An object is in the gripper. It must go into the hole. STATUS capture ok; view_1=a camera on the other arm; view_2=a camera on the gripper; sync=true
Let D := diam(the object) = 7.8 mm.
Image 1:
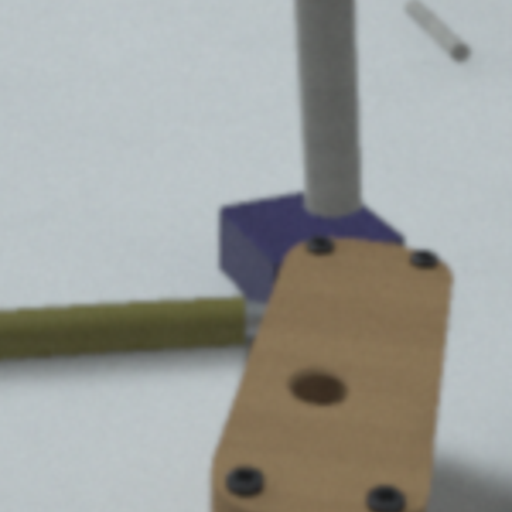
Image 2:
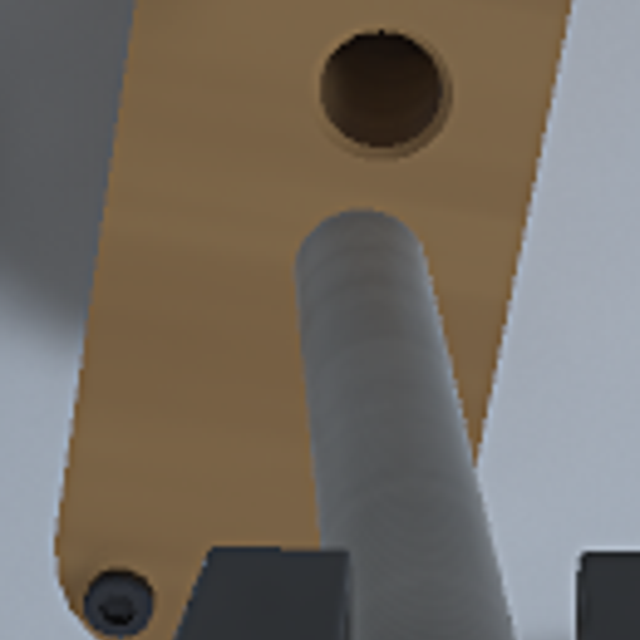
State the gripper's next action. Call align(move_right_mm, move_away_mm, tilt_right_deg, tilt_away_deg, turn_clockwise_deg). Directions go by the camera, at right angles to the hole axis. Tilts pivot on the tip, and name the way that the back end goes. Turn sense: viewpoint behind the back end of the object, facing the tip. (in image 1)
align(0.1, -1.2, 7, 0, 0)
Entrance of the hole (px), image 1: (320, 386)
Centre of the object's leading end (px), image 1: (334, 203)
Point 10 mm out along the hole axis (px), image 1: (324, 328)
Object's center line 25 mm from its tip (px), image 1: (325, 28)
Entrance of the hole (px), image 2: (380, 92)
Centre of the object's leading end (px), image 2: (360, 271)
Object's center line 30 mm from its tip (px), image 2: (402, 522)
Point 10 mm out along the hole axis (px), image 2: (374, 141)
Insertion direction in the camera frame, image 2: [0.00, -0.30, 0.95]
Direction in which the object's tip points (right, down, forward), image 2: [-0.12, -0.30, 0.95]
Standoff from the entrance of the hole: 0.0291 m
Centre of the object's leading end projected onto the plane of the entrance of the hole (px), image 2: (380, 109)
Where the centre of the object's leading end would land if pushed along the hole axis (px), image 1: (320, 381)

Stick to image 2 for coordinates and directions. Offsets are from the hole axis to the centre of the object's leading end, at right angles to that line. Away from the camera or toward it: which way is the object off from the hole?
away

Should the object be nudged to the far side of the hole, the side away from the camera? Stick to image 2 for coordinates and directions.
No

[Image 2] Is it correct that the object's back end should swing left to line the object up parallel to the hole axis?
Yes

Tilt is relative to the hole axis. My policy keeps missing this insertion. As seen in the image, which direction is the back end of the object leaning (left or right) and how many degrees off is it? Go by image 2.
Right, 6 degrees
